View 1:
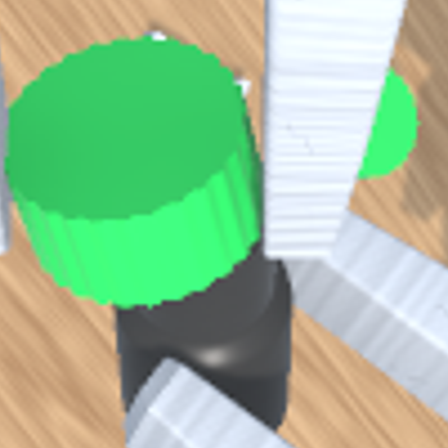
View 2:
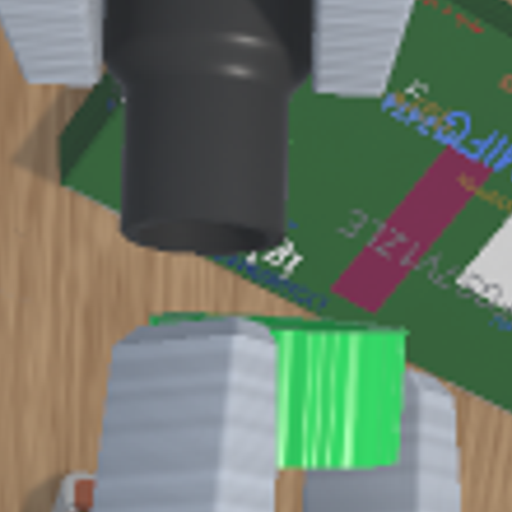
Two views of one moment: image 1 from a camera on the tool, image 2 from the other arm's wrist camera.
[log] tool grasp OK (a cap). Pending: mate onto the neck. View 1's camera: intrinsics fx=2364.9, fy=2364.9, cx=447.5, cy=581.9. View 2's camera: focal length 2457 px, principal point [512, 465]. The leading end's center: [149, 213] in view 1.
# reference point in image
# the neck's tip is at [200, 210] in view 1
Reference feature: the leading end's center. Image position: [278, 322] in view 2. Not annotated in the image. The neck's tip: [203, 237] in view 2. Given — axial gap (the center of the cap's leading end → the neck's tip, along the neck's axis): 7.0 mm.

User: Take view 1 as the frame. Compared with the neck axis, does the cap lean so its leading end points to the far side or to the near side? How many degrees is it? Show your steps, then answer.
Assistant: Leading end at [149, 213]
10 mm back along its center line: [125, 136]
If it were straight, that would be at [145, 150]
The difference has a component of 16.5 px to the far side
At about 9.57 px/mm, that's 16.5 / 9.57 = 1.7 mm
Its back end leans asin(1.7 / 10) = 10° that way, so its leading end points to the near side
Answer: Near side, 10°
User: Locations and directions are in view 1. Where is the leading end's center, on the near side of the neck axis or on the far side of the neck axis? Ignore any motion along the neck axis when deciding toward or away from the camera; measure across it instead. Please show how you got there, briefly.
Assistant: View 1: leading end at [149, 213], neck at [200, 210]
View 2: leading end at [278, 322], neck at [203, 237]
Let g be the gap along the axis, d the offset away from view 1's camera, and s the offset to the right in view 1
s ≈ -4.7 mm
In view 1 it looks -0.2 mm out along the axis: 0.54 g + 0.84 d + 0.02 s = -0.2
In view 2 it looks 7.0 mm out along the axis: 0.97 g + 0.14 d - 0.17 s = 7.0
Solving: g = 7.1 mm, d = -4.7 mm
Answer: Near side
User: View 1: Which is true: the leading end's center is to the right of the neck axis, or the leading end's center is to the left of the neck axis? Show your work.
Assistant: Leading end at [149, 213], neck at [200, 210]
Gap along the axis ≈ 7.0 mm
Pushed straight on, it lands at [152, 254]
Its miss has a component of 50.3 px left
Scale that way ≈ 10.65 px/mm
Offset = 50.3 / 10.65 = 4.7 mm
Answer: Left
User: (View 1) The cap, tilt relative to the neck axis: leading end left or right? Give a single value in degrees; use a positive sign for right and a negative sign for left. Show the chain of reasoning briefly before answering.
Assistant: Leading end at [149, 213]
10 mm back along its center line: [125, 136]
If it were straight, that would be at [145, 150]
The difference has a component of 20.3 px left
At about 11.5 px/mm, that's 20.3 / 11.5 = 1.8 mm
Its back end leans asin(1.8 / 10) = 10° that way, so its leading end points right
Answer: +10
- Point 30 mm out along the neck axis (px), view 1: [195, 12]
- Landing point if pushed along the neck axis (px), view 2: [280, 242]
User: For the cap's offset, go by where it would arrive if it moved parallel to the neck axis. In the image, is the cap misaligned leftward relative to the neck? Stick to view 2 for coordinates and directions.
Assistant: No
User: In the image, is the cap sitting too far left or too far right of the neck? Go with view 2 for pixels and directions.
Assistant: Right
